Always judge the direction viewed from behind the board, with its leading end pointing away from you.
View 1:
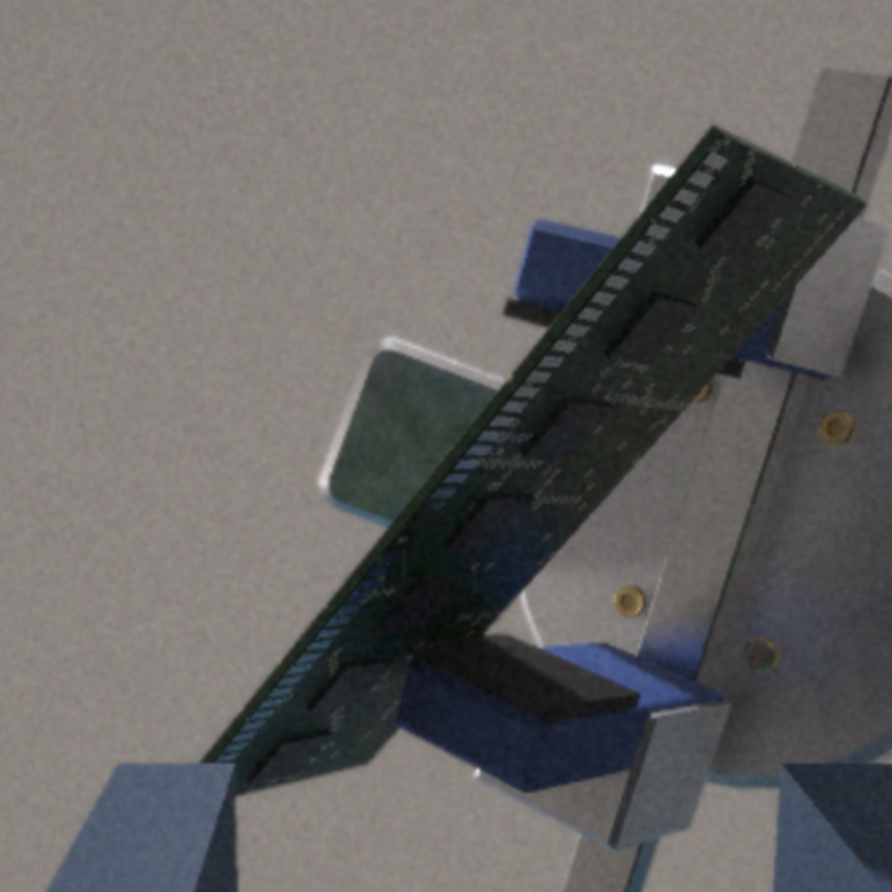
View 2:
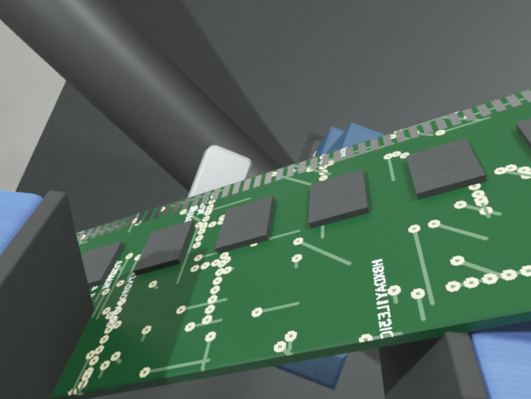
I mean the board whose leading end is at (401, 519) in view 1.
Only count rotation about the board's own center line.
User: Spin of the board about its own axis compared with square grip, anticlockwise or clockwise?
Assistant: Anticlockwise
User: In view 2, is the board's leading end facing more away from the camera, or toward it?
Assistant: Away
